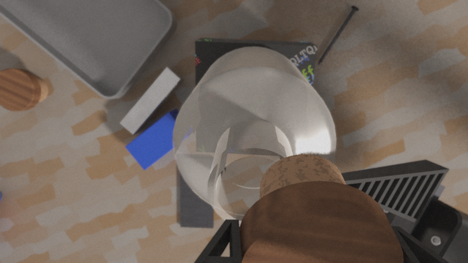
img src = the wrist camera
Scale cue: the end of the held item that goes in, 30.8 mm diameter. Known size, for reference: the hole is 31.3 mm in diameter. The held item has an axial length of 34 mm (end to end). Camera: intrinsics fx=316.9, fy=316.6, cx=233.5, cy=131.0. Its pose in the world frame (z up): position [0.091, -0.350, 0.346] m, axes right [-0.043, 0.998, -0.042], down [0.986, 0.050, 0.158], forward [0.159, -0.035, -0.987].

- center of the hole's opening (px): (253, 191)
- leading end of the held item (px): (301, 187)
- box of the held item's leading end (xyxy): [260, 154, 342, 217]
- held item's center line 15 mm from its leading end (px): (307, 219)
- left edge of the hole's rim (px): (216, 195)
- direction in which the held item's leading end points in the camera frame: [0.05, -0.51, 0.86]
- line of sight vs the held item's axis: 41°
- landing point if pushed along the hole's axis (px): (296, 171)
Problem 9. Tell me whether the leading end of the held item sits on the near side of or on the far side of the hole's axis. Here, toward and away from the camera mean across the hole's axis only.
near side
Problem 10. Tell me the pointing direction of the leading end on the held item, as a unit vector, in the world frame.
[-0.36, -0.01, -0.93]
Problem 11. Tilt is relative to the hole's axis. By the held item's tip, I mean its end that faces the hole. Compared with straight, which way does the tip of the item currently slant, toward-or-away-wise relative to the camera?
Toward the camera
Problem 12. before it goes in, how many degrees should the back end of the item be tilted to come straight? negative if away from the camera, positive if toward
+9°
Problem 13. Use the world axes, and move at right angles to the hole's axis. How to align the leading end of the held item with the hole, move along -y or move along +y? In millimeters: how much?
16.1 mm -y
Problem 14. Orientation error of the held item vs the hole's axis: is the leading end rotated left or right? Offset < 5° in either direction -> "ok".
ok
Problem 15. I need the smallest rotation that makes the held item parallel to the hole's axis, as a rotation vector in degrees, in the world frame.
[0, -10, 0]
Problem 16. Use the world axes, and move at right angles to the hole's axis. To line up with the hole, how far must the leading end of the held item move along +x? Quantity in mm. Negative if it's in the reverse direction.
9.8
